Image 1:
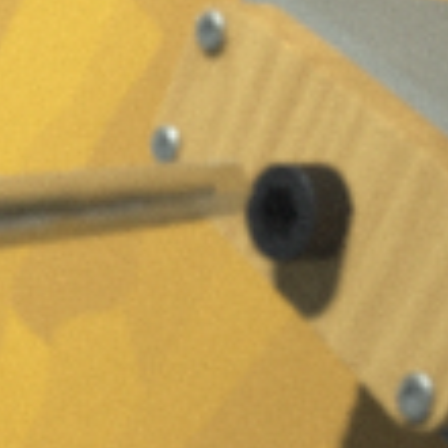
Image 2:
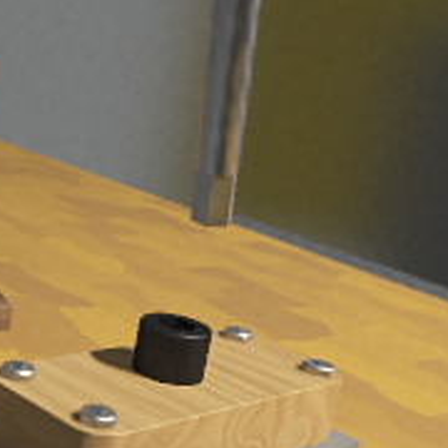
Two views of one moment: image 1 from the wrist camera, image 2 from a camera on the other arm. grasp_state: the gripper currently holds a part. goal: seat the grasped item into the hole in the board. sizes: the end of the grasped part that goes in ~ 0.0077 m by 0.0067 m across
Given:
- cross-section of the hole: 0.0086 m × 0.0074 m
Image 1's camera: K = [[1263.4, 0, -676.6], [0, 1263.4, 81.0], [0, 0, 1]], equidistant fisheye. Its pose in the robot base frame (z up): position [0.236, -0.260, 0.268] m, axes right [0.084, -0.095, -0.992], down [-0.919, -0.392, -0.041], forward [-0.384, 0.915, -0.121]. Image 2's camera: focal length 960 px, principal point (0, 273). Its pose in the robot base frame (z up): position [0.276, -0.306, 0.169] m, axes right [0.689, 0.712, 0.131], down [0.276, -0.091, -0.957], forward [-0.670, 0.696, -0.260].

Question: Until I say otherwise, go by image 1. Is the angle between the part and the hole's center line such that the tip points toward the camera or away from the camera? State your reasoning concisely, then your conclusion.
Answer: If it were straight, the part would be seen about 42° from end-on
It's seen about 31° from end-on
Its back end leans 42 - 31 = 11° toward the camera, so its tip points away from the camera
=> Away

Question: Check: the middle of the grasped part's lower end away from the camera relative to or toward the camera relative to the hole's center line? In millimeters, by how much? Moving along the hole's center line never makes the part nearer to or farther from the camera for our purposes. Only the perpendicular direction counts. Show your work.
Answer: Image 1: tip at (229, 187), hole at (277, 212)
Image 2: tip at (210, 221), hole at (176, 323)
Let g be the gap along the axis, d the offset away from image 1's camera, and s the offset downward in image 1
s ≈ -3.5 mm
In image 1 it looks 6.6 mm out along the axis: 0.64 g + 0.77 d + 0.01 s = 6.6
In image 2 it looks 19.4 mm out along the axis: 0.96 g + 0.28 d + 0.02 s = 19.4
Solving: g = 23.5 mm, d = -10.9 mm
=> Toward, 10.9 mm

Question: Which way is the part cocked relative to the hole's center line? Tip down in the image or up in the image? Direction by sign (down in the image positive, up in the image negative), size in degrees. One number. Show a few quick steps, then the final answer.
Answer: Tip at (229, 187)
30 mm back along its center line: (99, 202)
If it were straight, that would be at (65, 187)
The difference has a component of 15.0 px down in the image
At about 8.82 px/mm, that's 15.0 / 8.82 = 1.7 mm
Its back end leans asin(1.7 / 30) = 3° that way, so its tip points up in the image
=> -3

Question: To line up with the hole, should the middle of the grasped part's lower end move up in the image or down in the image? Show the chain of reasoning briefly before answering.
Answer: Tip at (229, 187), hole at (277, 212)
Gap along the axis ≈ 23.4 mm
Pushed straight in, it lands at (332, 186)
Its miss has a component of 25.1 px up in the image
Scale that way ≈ 7.12 px/mm
Offset = 25.1 / 7.12 = 3.5 mm
=> Down
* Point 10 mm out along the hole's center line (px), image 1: (235, 213)
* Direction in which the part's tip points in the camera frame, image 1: [0.95, 0.00, 0.31]
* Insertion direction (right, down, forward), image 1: [0.99, 0.04, 0.12]
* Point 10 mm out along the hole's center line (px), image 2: (185, 276)
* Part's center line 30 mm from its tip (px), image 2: (229, 56)
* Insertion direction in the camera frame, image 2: [-0.13, 0.96, 0.26]
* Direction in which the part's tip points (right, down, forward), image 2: [-0.02, 0.91, 0.41]
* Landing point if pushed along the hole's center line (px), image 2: (187, 342)

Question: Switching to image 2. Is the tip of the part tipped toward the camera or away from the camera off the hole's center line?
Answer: Away

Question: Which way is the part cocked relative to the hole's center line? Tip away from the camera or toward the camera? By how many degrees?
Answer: Away, 10 degrees

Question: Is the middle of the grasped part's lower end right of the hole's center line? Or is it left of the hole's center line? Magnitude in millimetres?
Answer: Right, 2.7 mm

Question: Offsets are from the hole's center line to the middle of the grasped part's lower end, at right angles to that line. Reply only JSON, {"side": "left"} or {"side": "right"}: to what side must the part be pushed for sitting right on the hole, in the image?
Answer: {"side": "left"}
